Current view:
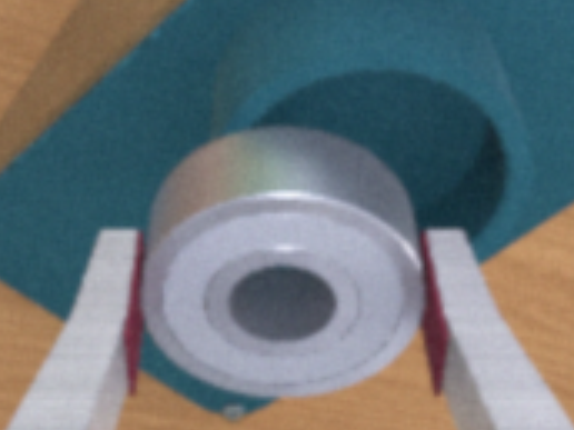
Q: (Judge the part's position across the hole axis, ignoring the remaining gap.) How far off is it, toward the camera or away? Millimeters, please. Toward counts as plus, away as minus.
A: -7.2 mm
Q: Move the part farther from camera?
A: No
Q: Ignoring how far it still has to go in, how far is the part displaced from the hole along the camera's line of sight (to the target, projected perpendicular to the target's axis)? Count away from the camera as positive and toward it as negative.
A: +7.2 mm
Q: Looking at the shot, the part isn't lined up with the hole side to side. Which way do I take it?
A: Right
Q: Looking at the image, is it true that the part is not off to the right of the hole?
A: Yes
